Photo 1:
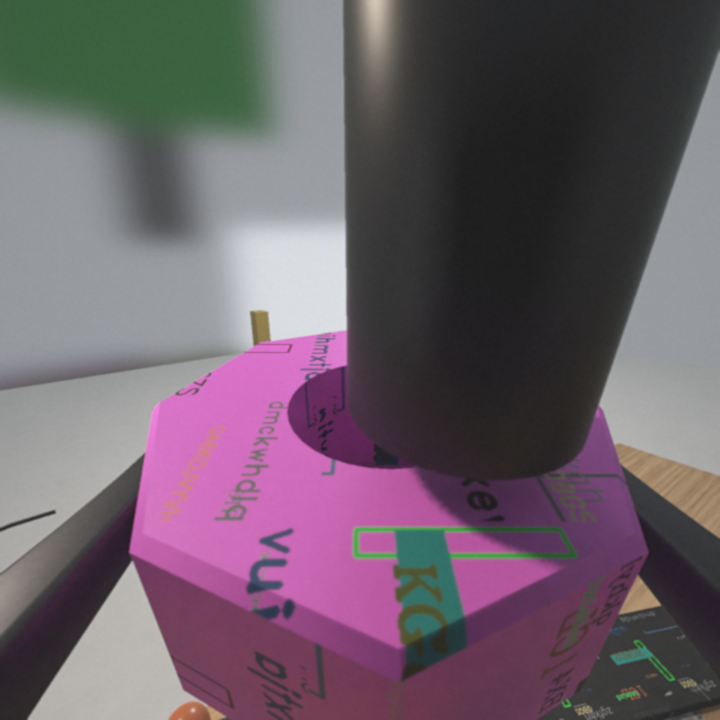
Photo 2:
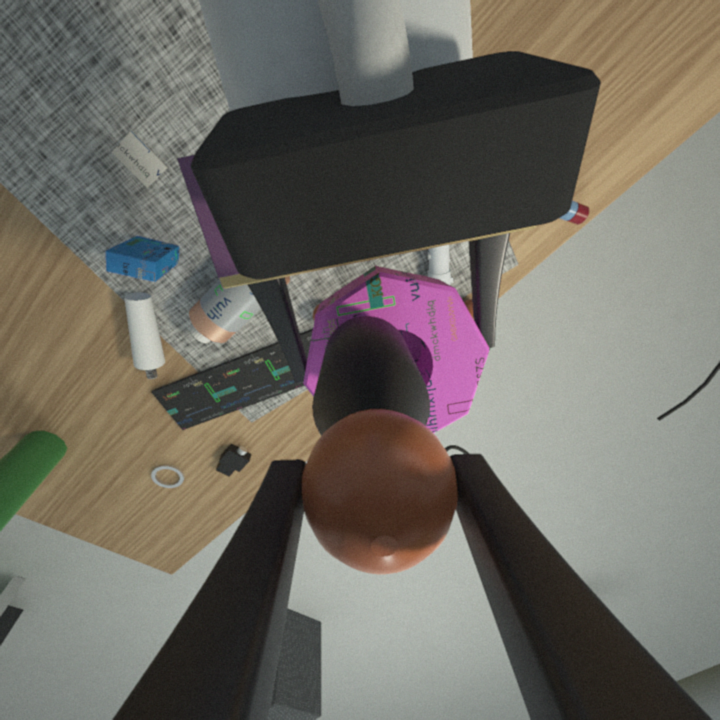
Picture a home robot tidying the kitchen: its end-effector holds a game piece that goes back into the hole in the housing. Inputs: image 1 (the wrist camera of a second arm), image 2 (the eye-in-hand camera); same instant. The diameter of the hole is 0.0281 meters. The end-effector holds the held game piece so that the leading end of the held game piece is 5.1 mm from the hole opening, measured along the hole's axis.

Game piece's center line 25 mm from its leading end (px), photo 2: [368, 384]
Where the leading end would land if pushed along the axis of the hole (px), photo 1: [454, 436]
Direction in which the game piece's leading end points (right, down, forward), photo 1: [-0.01, 0.90, 0.44]
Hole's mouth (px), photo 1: [383, 403]
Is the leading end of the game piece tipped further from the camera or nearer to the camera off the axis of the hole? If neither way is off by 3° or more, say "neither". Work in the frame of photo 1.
neither
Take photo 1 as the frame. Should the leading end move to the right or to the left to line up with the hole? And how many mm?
9.9 mm left
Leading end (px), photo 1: [459, 402]
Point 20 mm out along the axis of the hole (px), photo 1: [387, 265]
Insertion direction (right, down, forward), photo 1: [0.00, 0.90, 0.43]
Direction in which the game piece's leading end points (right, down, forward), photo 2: [-0.01, -0.32, 0.95]
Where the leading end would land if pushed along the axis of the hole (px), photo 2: [365, 351]
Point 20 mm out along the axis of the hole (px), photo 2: [400, 390]
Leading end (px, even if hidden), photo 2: [366, 355]
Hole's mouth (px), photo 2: [393, 367]
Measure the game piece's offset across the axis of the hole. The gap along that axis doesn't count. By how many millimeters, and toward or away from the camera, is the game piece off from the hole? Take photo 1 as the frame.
6.2 mm toward the camera.
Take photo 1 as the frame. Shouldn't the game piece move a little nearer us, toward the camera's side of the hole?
No
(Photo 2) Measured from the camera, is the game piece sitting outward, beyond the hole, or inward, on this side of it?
Inward
